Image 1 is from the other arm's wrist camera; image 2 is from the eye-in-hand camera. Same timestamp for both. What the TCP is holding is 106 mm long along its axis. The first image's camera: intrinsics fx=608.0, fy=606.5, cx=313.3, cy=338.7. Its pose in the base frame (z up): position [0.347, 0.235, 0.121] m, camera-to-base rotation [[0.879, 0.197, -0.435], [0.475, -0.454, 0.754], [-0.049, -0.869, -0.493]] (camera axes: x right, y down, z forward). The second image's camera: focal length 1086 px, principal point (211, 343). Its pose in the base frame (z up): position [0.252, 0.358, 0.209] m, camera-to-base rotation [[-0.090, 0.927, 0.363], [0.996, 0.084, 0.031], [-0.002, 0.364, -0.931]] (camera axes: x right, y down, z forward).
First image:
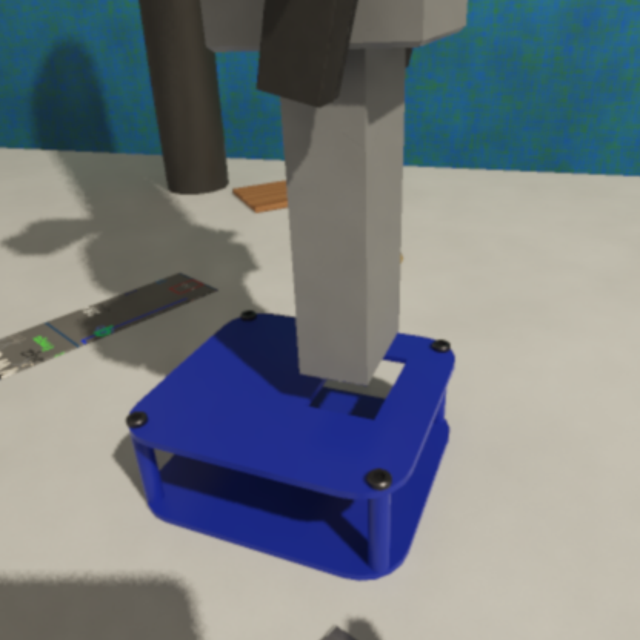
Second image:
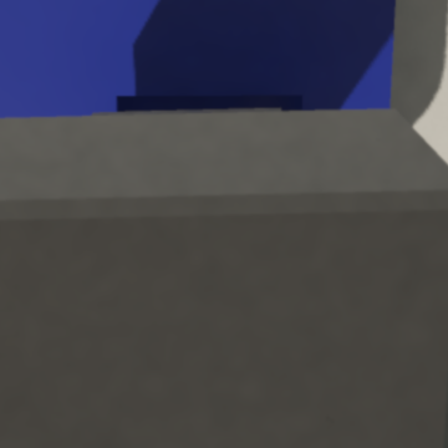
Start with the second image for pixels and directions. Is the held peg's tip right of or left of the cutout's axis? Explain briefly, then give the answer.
Leading end at (188, 164), cutout at (209, 153)
Gap along the axis ≈ 11.0 mm
Pushed straight in, it lands at (189, 150)
Its miss has a component of 19.8 px left
Scale that way ≈ 5.97 px/mm
Offset = 19.8 / 5.97 = 3.3 mm
=> left
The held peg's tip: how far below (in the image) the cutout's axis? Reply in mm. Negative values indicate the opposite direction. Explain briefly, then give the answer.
Leading end at (188, 164), cutout at (209, 153)
Gap along the axis ≈ 11.0 mm
Pushed straight in, it lands at (189, 150)
Its miss has a component of 2.2 px up in the image
Scale that way ≈ 5.94 px/mm
Offset = 2.2 / 5.94 = 0.4 mm
=> -0.4
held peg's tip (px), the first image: (352, 352)
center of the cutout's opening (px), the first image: (358, 381)
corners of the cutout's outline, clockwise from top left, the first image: (345, 348), (407, 359), (374, 420), (304, 405)
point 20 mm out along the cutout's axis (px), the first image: (357, 316)
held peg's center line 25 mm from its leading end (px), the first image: (350, 263)
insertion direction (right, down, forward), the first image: [0.05, 0.87, 0.49]
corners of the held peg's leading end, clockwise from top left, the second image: (97, 115), (275, 111), (276, 212), (104, 216)
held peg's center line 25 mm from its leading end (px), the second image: (184, 203)
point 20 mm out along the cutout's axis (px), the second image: (209, 179)
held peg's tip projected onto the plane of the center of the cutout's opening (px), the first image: (353, 387)
